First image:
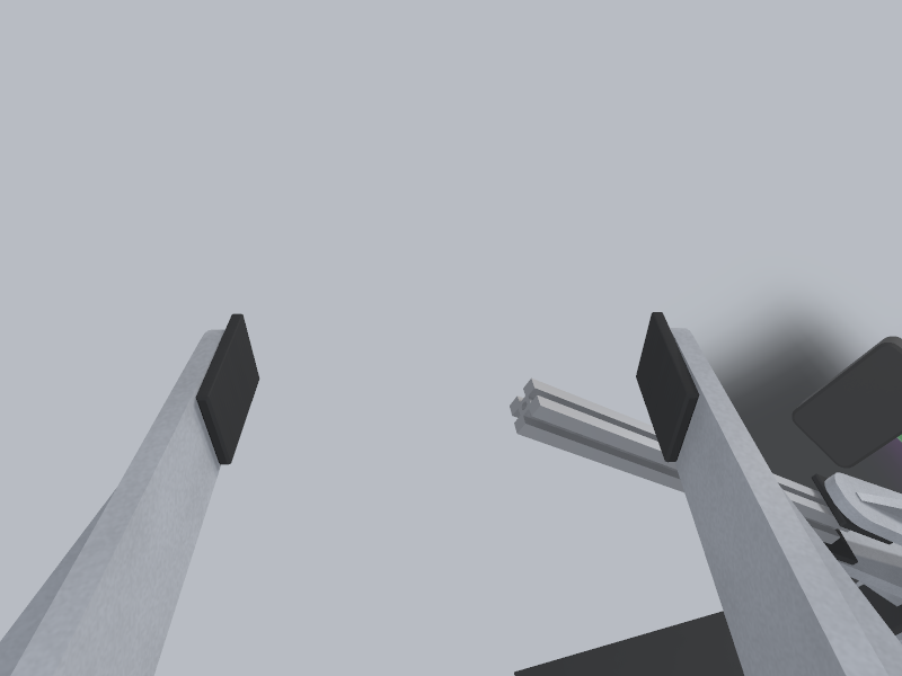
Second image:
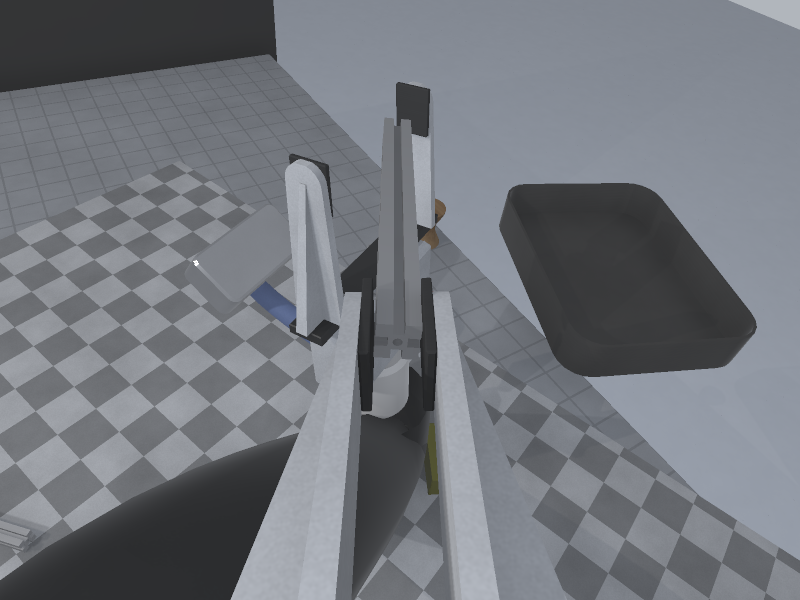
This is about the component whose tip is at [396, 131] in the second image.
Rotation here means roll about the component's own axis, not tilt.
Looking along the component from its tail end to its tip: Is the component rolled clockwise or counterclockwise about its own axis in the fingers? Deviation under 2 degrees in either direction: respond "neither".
clockwise
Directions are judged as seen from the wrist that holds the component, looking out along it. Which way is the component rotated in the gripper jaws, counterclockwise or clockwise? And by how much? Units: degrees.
6 degrees clockwise
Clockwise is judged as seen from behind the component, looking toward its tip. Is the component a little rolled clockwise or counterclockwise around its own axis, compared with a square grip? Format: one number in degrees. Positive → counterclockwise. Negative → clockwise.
-6
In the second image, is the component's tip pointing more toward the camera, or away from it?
away
